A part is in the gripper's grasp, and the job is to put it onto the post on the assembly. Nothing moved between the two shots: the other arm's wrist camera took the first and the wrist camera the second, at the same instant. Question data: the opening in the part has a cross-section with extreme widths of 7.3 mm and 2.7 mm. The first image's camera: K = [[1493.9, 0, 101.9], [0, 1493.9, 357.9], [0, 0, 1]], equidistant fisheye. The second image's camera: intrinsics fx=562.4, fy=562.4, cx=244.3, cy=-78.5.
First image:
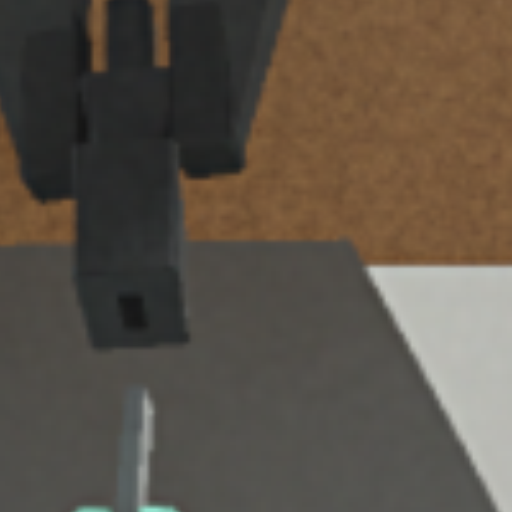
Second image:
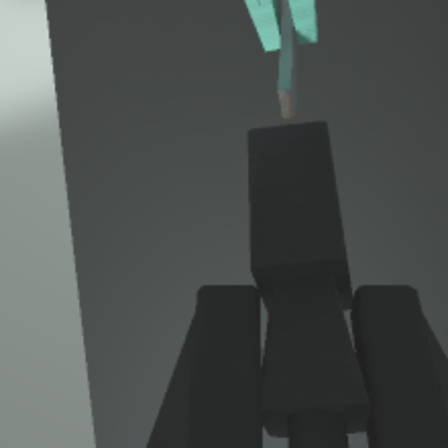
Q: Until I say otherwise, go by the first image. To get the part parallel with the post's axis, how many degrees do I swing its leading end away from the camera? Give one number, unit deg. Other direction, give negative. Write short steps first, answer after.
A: Leading end at [132, 312]
30 mm back along its center line: [131, 104]
If it were straight, that would be at [150, 89]
The difference has a component of 14.4 px away from the camera
At about 4.68 px/mm, that's 14.4 / 4.68 = 3.1 mm
Its tail end leans asin(3.1 / 30) = 6° that way, so its leading end points towards the camera
Final answer: 6
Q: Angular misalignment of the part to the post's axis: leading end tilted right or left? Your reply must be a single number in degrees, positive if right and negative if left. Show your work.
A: Leading end at [132, 312]
30 mm back along its center line: [131, 104]
If it were straight, that would be at [150, 89]
The difference has a component of 18.6 px left
At about 8.27 px/mm, that's 18.6 / 8.27 = 2.2 mm
Its tail end leans asin(2.2 / 30) = 4° that way, so its leading end points right
Final answer: 4
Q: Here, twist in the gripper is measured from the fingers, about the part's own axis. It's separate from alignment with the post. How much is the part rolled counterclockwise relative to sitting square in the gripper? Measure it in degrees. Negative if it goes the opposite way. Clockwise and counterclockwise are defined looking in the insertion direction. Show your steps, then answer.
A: Across its leading end, its midline runs from [81, 315] to [184, 309]
Square in the fingers, that would run from [83, 319] to [182, 304]
So it's rolled about 9° counterclockwise
Final answer: 9
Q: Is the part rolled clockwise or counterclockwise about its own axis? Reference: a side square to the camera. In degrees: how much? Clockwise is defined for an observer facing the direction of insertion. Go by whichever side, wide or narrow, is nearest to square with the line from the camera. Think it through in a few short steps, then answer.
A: Across its leading end, its midline runs from [81, 315] to [184, 309]
Square to the camera, that would run from [81, 312] to [184, 312]
So it's rolled about 6° clockwise
Final answer: clockwise, 6°
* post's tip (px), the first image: [139, 399]
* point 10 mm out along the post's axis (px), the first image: [145, 316]
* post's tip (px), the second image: [286, 104]
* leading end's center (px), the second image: [293, 153]
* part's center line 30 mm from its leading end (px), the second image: [316, 418]
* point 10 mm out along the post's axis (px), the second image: [285, 158]
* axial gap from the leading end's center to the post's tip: 9.9 mm
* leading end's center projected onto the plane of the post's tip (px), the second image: [294, 99]
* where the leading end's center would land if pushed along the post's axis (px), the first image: [126, 394]
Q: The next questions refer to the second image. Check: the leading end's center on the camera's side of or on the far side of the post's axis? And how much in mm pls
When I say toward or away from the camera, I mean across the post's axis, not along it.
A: camera's side, 1.2 mm
